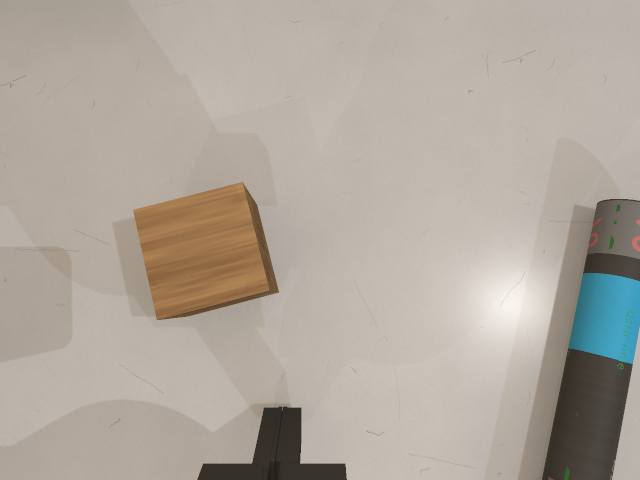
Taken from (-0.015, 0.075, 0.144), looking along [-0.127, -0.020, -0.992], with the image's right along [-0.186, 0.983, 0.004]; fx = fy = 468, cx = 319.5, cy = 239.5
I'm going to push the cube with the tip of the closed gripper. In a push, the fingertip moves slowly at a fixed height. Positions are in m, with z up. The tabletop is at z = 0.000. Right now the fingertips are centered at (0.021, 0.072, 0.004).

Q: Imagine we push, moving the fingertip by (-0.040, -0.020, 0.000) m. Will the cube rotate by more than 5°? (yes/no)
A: yes

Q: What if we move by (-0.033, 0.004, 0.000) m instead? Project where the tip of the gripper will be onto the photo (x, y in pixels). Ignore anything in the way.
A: (319, 310)

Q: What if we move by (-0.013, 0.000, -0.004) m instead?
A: (292, 375)
